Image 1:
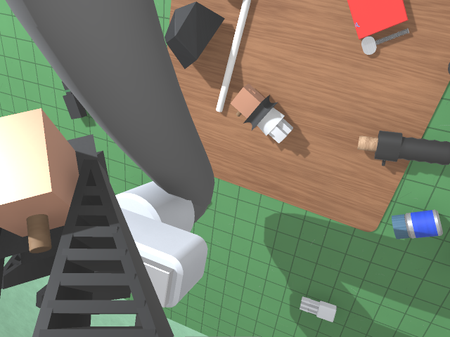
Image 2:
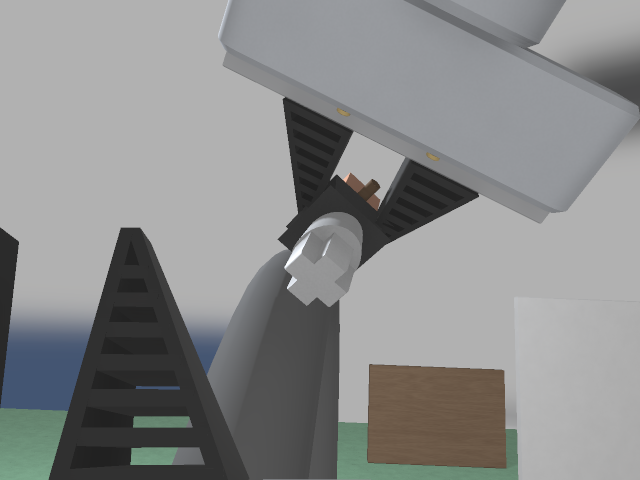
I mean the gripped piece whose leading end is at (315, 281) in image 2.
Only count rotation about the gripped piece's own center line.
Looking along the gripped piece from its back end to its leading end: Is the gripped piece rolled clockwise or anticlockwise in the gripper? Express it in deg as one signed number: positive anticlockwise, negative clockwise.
17
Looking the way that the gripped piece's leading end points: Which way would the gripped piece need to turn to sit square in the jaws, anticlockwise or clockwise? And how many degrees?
17° clockwise
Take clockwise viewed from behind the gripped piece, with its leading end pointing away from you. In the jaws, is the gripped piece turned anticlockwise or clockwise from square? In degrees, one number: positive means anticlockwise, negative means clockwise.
17
